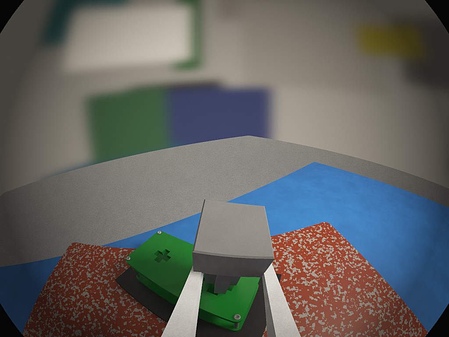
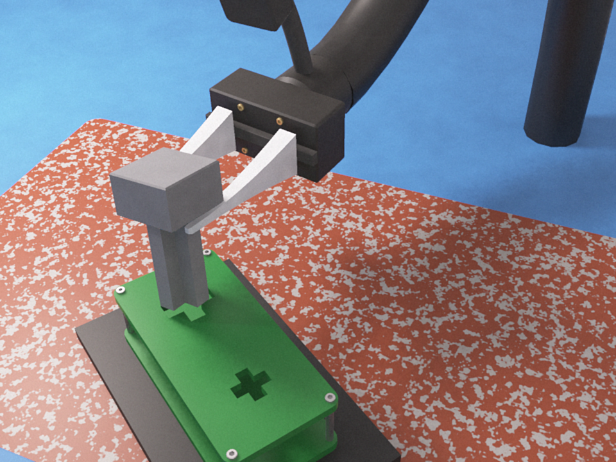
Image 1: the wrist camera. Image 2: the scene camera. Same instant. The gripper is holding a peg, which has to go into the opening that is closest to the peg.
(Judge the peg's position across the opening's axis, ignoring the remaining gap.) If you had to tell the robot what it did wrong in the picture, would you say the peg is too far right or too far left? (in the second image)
I'd say it's too far left.
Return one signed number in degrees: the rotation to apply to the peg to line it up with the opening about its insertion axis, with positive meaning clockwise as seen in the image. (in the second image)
22
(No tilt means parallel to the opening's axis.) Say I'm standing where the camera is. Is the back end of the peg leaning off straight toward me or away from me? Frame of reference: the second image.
Away
